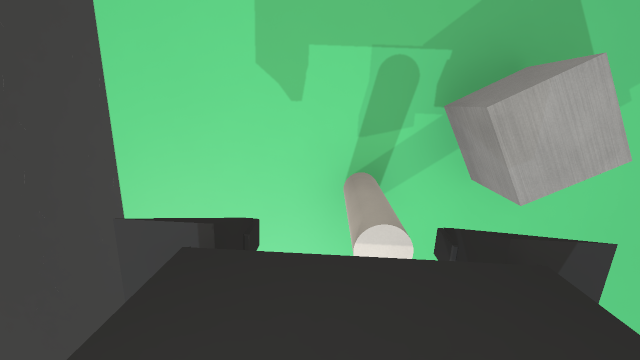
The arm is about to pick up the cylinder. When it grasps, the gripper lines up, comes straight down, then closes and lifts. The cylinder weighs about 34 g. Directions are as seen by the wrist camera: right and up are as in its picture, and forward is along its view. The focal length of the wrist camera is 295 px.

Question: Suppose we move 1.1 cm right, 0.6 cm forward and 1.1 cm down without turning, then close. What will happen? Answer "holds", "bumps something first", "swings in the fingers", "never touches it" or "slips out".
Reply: holds
